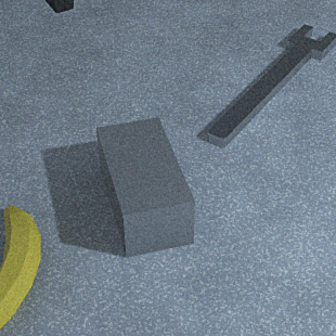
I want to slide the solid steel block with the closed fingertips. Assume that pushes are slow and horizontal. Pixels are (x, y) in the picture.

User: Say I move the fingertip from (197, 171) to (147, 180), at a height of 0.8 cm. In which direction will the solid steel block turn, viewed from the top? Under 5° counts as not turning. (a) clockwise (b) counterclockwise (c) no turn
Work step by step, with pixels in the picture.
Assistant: In the picture, it goes mostly left.
The center of mass is at (143, 183). Projected to the push's height, it's at (144, 197).
The push's line passes above the center of mass.
Pushing left, above the center of mass, turns it counterclockwise.
Answer: b
